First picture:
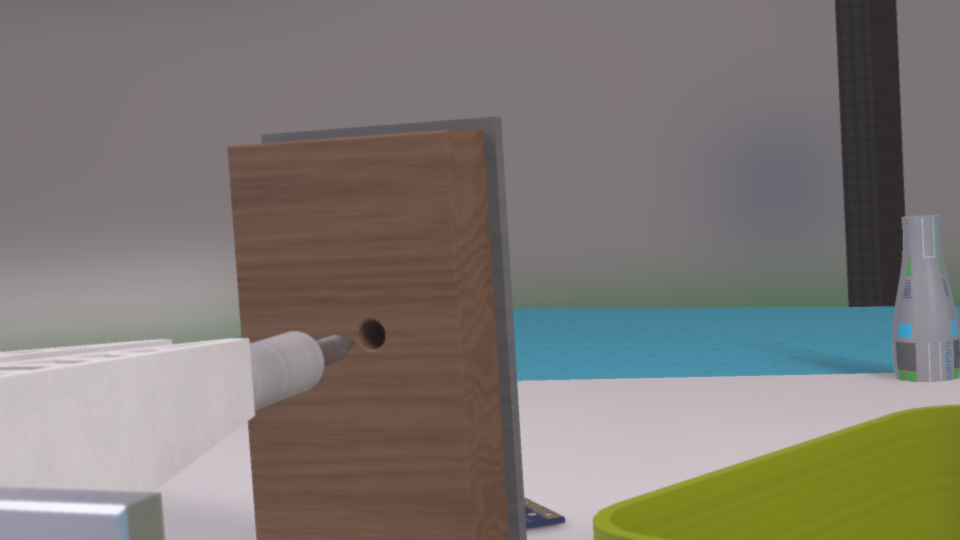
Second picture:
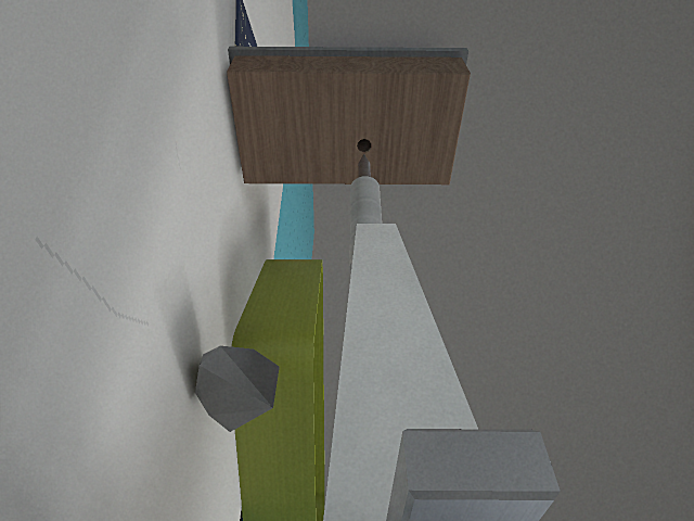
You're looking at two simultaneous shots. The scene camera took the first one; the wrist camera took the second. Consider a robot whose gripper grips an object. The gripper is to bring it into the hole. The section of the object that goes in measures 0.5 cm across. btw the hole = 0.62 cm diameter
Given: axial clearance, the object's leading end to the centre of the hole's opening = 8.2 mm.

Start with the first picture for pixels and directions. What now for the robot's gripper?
It's lined up and straight, so slide it straight in.
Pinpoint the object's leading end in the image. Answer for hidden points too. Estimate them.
(353, 342)
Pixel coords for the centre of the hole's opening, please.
(371, 335)
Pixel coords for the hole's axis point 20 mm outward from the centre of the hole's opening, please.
(324, 348)
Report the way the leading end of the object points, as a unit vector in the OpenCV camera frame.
[0.35, -0.10, 0.93]
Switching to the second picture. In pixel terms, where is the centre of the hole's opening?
(364, 145)
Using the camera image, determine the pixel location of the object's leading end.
(363, 155)
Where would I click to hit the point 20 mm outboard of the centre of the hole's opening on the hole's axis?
(365, 169)
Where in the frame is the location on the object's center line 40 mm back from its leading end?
(365, 213)
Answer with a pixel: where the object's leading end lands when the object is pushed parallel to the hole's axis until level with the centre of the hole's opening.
(363, 146)
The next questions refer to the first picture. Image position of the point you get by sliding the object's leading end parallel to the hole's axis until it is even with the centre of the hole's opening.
(371, 336)
